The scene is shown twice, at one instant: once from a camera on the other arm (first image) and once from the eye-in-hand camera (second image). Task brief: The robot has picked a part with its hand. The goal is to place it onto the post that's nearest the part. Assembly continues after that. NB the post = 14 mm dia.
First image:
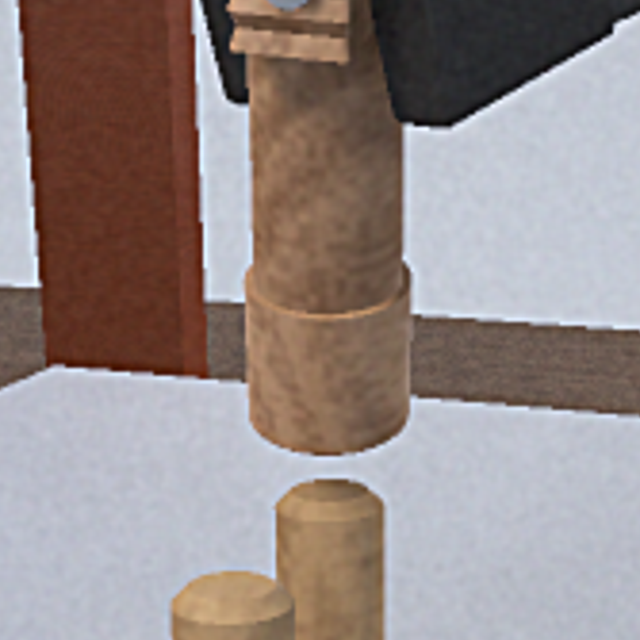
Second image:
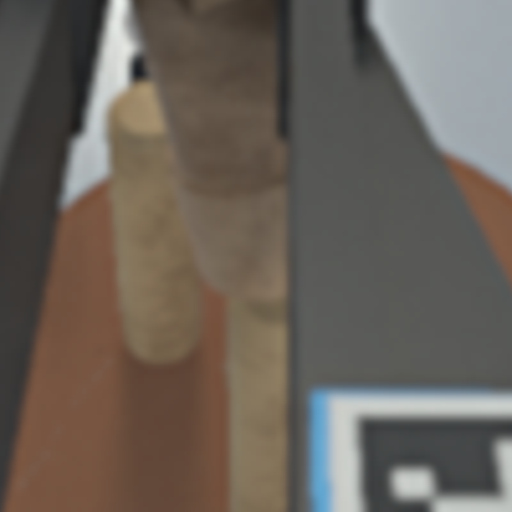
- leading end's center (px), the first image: x=329, y=414
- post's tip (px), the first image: x=329, y=490
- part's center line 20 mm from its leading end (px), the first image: x=328, y=264
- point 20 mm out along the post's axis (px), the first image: x=327, y=331
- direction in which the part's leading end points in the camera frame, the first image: [0.02, 0.74, 0.68]
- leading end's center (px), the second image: x=271, y=244
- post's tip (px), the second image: x=280, y=294
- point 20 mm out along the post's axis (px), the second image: x=283, y=206
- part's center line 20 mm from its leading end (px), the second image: x=240, y=131
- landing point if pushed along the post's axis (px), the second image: x=270, y=287
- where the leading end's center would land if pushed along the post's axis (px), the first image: x=330, y=493

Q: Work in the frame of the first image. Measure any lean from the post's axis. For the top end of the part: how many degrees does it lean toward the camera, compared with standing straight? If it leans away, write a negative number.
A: +15.9°
